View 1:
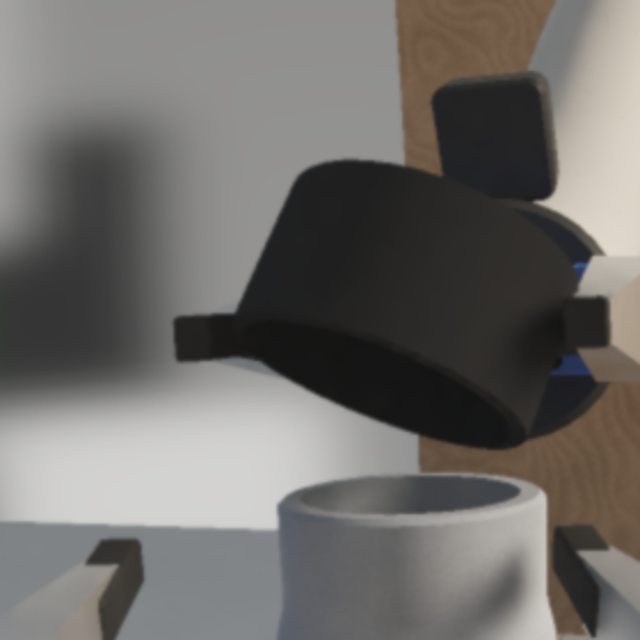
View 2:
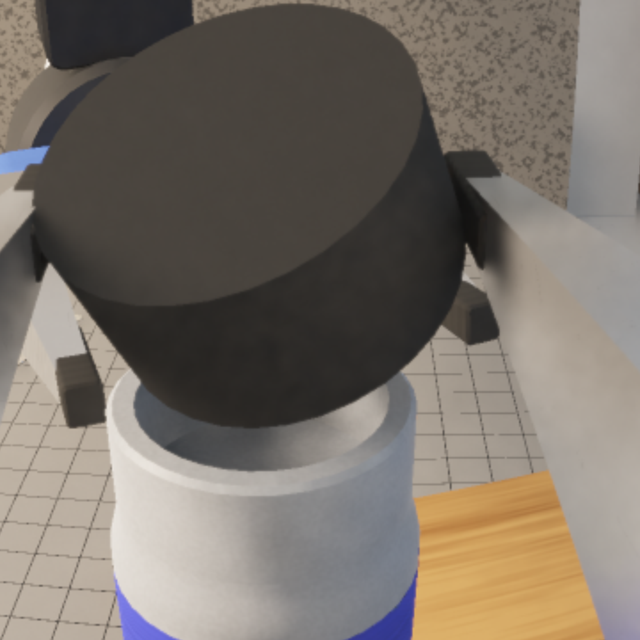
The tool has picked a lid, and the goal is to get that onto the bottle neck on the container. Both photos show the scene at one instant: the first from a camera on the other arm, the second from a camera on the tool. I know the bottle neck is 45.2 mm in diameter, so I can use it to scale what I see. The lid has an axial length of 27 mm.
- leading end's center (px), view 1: [376, 386]
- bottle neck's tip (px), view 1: [410, 492]
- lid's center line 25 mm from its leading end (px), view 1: [429, 254]
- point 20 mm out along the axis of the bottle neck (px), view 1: [405, 373]
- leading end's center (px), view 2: [285, 269]
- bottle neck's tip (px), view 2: [261, 396]
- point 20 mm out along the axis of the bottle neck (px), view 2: [257, 271]
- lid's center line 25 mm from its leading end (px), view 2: [222, 146]
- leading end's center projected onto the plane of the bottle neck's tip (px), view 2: [287, 380]
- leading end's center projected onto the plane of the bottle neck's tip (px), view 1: [381, 497]
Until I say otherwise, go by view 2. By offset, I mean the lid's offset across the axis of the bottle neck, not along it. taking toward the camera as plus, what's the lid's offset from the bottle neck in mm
-4 mm
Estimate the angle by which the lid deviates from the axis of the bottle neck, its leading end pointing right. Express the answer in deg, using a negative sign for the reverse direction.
18
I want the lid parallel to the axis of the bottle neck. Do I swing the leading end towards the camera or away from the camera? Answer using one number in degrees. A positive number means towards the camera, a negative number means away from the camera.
24
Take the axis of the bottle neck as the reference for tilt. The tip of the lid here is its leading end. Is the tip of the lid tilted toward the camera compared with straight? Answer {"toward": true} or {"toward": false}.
{"toward": false}
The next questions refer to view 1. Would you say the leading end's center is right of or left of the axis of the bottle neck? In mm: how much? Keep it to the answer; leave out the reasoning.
left, 5 mm
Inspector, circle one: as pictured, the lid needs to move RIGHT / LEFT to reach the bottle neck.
Right
